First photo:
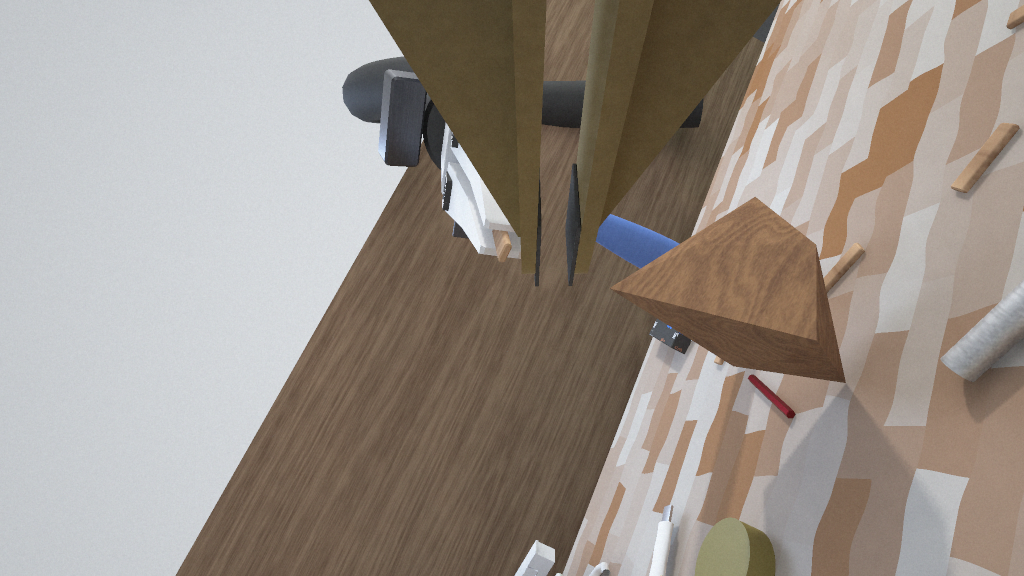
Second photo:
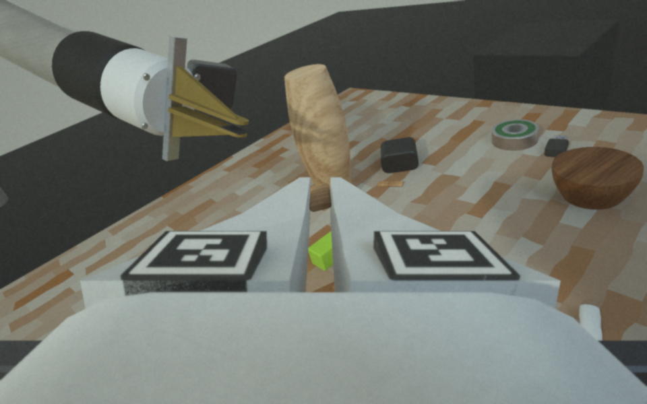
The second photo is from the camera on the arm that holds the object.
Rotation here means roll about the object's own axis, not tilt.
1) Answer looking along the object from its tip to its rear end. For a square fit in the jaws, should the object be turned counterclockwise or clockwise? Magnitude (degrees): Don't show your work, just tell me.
14° counterclockwise
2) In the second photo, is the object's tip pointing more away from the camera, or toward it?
Away
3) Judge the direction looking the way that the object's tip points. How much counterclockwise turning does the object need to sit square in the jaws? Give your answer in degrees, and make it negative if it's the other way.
-14
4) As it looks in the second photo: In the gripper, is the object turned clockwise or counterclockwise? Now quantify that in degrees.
14° counterclockwise
